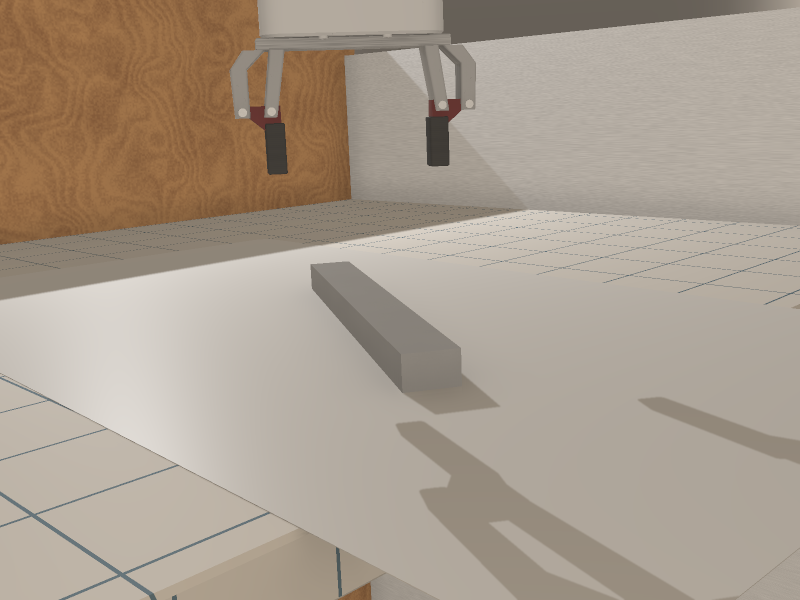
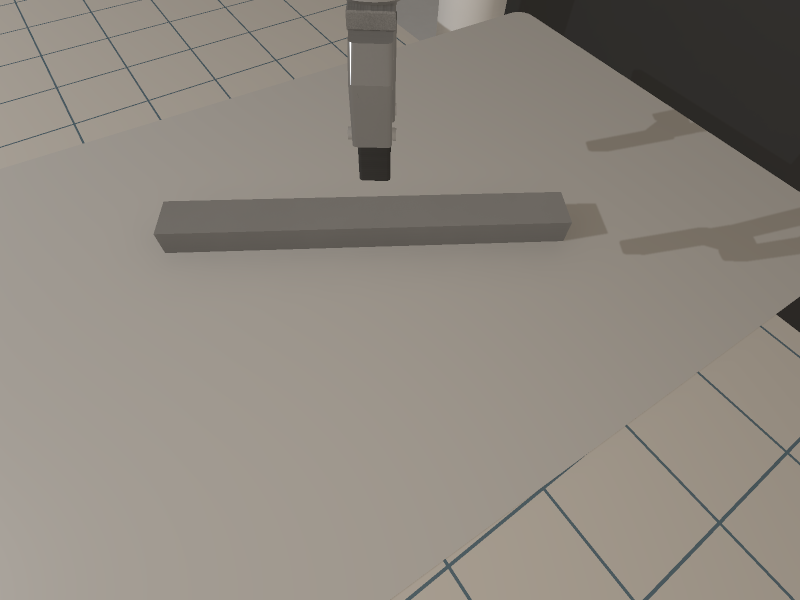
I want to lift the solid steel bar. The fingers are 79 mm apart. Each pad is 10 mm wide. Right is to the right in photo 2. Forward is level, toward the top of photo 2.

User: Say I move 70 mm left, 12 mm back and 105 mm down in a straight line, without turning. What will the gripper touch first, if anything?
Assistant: The table
